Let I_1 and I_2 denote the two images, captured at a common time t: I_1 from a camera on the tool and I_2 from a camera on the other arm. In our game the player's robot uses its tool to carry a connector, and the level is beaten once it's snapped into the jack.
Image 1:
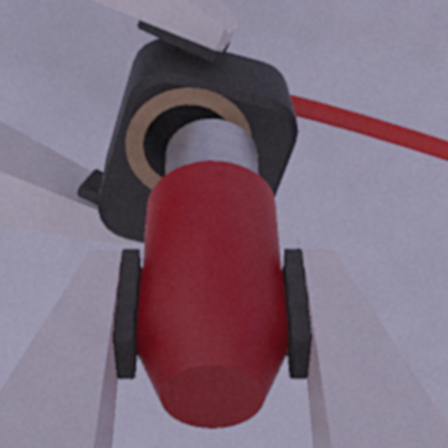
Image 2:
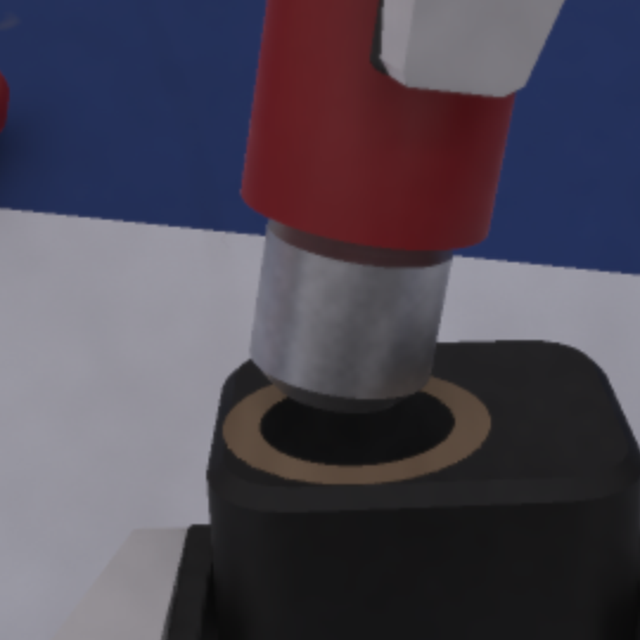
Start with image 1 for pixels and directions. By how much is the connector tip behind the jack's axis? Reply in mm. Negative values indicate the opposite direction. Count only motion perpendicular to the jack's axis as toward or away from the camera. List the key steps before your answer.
Image 1: leading end at [211, 146], jack at [189, 145]
Image 2: leading end at [336, 386], jack at [357, 422]
Let g be the gap along the axis, d the offset away from image 1's camera, and s the offset to the right in image 1
s ≈ 3.5 mm
In image 1 it looks 0.2 mm out along the axis: 0.47 g + 0.88 d - 0.02 s = 0.2
In image 2 it looks 2.7 mm out along the axis: 0.9 g + 0.14 d + 0.41 s = 2.7
Solving: g = 1.5 mm, d = -0.5 mm
Final answer: -0.5

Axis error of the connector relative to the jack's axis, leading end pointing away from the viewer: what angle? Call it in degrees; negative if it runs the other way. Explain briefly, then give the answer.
If it were straight, the connector would be seen about 28° from end-on
It's seen about 39° from end-on
Its rear end leans 39 - 28 = 11° away from the viewer, so its leading end points toward the viewer
Final answer: -11

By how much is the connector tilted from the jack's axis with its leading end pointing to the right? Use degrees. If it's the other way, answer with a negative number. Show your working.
Leading end at [211, 146]
30 mm back along its center line: [212, 297]
If it were straight, that would be at [218, 263]
The difference has a component of 7.7 px to the left
At about 8.09 px/mm, that's 7.7 / 8.09 = 1.0 mm
Its rear end leans asin(1.0 / 30) = 2° that way, so its leading end points to the right
Final answer: 2
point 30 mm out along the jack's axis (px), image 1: [190, 260]
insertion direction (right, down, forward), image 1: [-0.02, -0.43, 0.90]
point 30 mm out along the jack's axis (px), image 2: [345, 13]
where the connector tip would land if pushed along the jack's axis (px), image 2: [336, 404]
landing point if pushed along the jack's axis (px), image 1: [211, 142]

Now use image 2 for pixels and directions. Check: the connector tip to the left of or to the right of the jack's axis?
left

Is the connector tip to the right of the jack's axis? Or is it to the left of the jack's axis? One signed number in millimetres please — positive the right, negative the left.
-1.5

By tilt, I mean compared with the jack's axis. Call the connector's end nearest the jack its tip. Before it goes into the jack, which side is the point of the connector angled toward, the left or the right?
It's angled toward the left.

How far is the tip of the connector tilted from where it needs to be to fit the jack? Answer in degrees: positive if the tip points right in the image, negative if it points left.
-11°

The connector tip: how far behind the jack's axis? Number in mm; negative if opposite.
3.2

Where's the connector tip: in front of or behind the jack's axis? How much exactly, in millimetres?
3.2 mm behind
